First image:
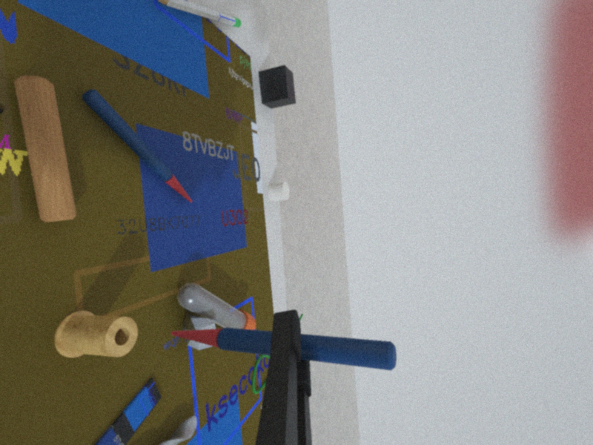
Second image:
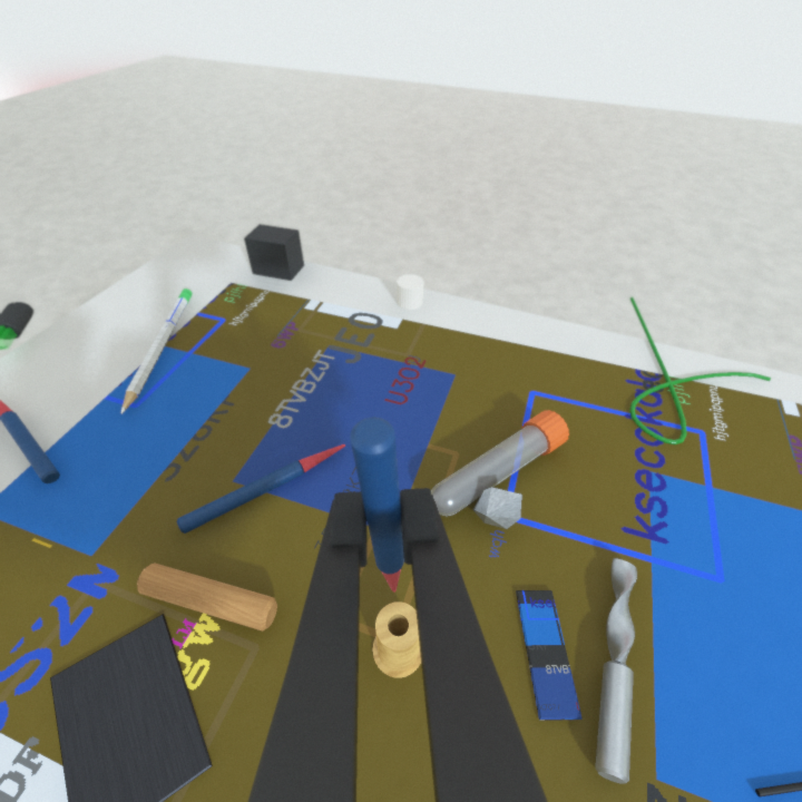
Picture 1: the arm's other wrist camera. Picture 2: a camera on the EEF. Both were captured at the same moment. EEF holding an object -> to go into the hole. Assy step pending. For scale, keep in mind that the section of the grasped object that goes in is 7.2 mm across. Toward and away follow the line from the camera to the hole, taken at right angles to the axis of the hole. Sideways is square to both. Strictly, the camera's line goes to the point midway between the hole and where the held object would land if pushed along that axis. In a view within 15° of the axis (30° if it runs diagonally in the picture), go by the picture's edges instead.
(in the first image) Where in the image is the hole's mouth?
(122, 336)
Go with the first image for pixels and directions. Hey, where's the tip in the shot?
(172, 333)
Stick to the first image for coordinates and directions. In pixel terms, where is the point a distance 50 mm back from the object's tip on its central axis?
(277, 344)
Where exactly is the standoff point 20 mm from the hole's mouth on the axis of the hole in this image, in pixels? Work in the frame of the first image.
(158, 338)
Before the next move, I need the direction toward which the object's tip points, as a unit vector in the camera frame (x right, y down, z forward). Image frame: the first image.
[-0.90, 0.07, 0.44]
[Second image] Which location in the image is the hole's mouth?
(398, 625)
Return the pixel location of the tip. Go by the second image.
(394, 589)
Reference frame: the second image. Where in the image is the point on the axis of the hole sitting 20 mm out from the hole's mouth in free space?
(398, 604)
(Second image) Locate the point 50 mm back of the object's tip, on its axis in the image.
(385, 525)
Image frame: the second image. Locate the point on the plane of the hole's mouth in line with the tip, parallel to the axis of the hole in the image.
(394, 618)
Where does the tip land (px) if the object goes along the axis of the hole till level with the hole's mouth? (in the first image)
(125, 330)
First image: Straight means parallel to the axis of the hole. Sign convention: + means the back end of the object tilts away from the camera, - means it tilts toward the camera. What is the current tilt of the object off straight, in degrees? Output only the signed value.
-5
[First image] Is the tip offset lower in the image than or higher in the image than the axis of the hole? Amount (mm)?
higher, 3 mm
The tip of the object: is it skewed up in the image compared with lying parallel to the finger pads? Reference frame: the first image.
no
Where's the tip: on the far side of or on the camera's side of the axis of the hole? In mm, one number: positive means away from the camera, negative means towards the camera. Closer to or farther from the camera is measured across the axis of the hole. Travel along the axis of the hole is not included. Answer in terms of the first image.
+1
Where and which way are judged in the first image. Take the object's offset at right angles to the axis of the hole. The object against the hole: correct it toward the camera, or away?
toward the camera
